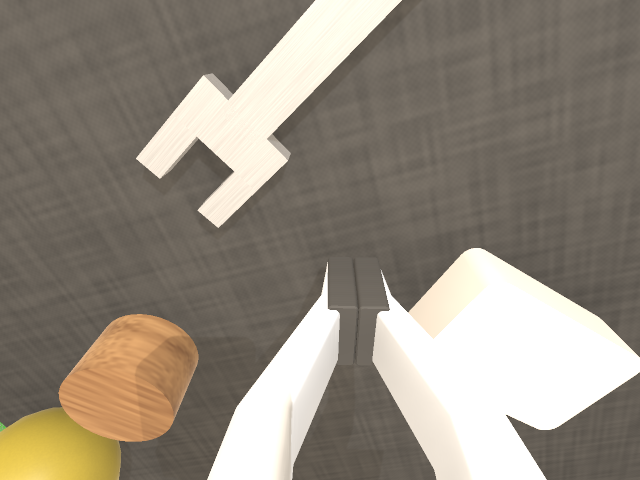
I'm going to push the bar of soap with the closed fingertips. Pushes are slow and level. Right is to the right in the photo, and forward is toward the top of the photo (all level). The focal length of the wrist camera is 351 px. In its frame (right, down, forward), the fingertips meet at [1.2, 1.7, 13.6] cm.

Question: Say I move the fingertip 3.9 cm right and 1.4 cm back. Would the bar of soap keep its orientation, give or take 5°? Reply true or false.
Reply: true

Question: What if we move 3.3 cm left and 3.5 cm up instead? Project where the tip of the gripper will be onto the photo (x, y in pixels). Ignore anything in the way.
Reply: [246, 350]
